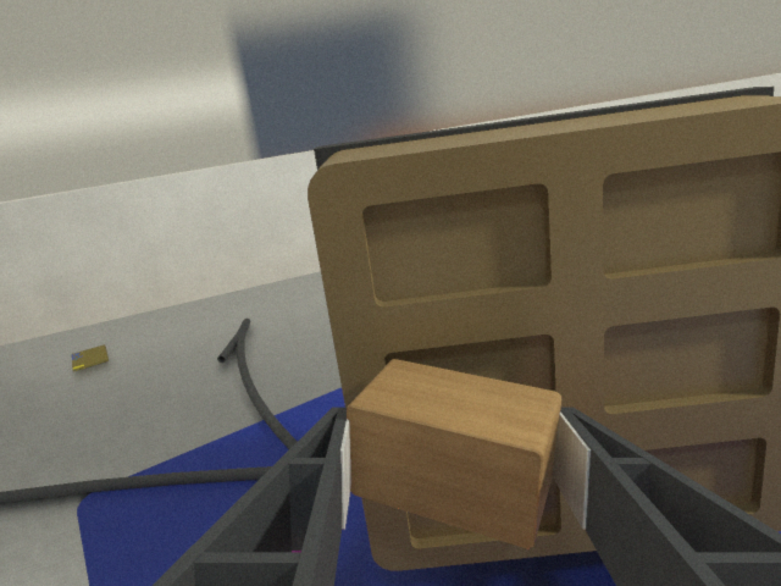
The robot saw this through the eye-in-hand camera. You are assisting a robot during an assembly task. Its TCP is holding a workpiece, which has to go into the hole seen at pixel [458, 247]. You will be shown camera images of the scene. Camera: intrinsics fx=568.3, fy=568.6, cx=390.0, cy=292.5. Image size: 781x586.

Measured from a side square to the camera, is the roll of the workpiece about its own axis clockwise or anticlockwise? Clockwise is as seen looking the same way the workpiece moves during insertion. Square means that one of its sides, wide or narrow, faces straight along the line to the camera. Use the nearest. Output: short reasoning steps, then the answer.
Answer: Across its leading end, its midline runs from [390, 399] to [557, 437]
Square to the camera, that would run from [395, 373] to [547, 463]
So it's rolled about 22° anticlockwise
=> anticlockwise
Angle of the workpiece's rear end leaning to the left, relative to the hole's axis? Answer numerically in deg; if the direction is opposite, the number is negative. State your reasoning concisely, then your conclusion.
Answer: Leading end at [468, 417]
20 mm back along its center line: [443, 463]
If it were straight, that would be at [480, 466]
The difference has a component of 35.5 px to the left
At about 4.5 px/mm, that's 35.5 / 4.5 = 7.9 mm
Its rear end leans asin(7.9 / 20) = 23° that way, so its leading end points to the right
=> 23
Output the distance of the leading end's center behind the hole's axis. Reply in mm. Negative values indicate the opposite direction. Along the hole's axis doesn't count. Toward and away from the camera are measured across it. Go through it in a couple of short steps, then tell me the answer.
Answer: Leading end at [468, 417], hole at [458, 247]
Gap along the axis ≈ 10.5 mm
Pushed straight in, it lands at [463, 396]
Its miss has a component of 144.0 px away from the viewer
Scale that way ≈ 3.55 px/mm
Offset = 144.0 / 3.55 = 40.6 mm
=> 40.6
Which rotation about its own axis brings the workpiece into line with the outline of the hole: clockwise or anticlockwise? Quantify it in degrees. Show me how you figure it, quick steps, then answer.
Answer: Across its leading end, its midline runs from [390, 399] to [557, 437]
Matched to the hole, that would run from [390, 408] to [557, 427]
So it's rolled about 8° clockwise
=> 8° anticlockwise
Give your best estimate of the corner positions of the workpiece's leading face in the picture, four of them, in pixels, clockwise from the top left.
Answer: [389, 357], [562, 392], [552, 480], [390, 438]
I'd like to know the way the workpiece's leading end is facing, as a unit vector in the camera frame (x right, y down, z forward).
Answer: [0.41, -0.33, 0.85]
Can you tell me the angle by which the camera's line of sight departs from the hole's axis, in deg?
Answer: 16
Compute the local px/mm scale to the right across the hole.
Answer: 4.1
